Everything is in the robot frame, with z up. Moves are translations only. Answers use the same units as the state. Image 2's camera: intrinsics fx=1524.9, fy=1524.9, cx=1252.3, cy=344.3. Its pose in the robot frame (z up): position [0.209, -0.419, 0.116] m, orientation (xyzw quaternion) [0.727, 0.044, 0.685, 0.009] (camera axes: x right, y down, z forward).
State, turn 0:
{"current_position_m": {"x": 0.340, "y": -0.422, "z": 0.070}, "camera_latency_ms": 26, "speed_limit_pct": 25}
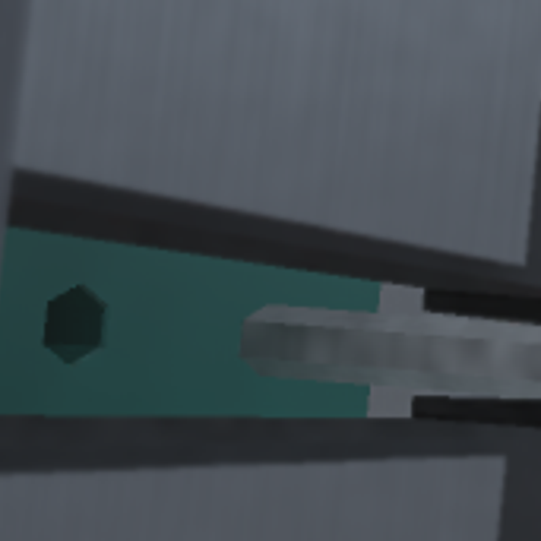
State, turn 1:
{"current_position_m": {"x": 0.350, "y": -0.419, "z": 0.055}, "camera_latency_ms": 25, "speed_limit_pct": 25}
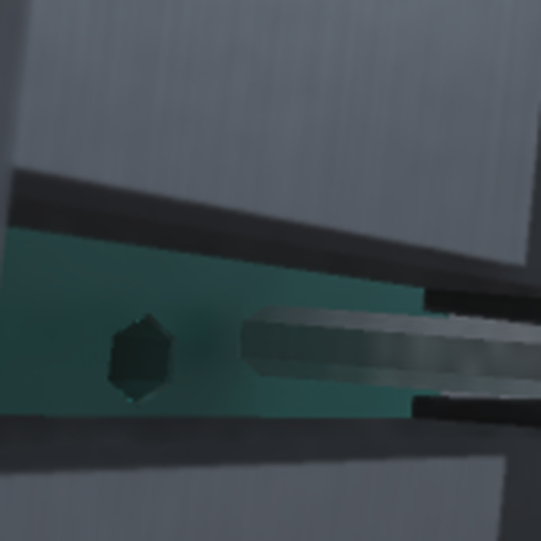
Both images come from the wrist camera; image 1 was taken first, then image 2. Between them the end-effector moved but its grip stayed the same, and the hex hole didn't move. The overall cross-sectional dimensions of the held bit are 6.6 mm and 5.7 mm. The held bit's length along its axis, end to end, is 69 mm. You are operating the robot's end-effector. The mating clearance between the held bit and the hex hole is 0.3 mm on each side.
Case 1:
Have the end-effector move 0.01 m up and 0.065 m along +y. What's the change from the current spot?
{"x": 0.000, "y": 0.065, "z": 0.010}
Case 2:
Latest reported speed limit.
25%
